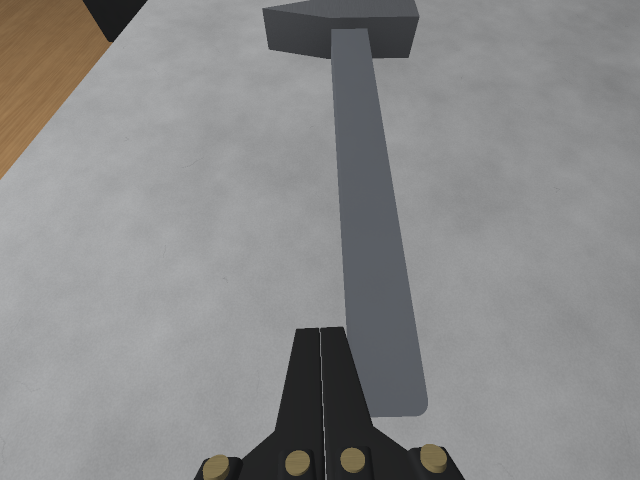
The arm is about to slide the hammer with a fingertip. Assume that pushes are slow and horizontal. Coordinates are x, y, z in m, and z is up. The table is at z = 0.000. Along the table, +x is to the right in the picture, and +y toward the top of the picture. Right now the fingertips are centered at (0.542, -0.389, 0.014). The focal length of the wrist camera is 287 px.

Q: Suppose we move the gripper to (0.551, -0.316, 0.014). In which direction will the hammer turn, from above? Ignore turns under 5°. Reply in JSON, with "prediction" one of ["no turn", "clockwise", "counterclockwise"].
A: {"prediction": "no turn"}
